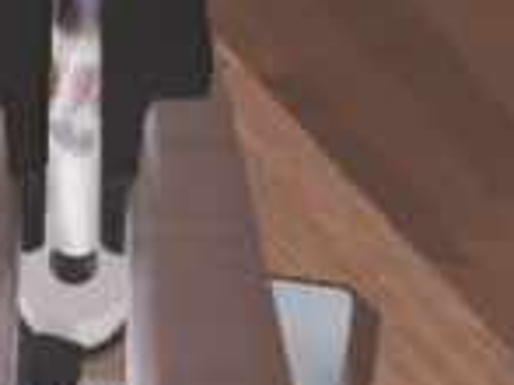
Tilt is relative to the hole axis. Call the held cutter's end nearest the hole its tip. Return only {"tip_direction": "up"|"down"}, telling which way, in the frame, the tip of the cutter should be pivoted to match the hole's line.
{"tip_direction": "up"}
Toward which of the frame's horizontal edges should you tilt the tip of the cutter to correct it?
Toward the top edge
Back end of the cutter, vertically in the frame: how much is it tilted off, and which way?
2°, up
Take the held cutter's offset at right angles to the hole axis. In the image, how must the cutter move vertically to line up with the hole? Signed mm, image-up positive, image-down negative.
+2.5 mm
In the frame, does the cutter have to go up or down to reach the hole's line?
It has to go up in the frame.
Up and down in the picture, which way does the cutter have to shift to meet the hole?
Up
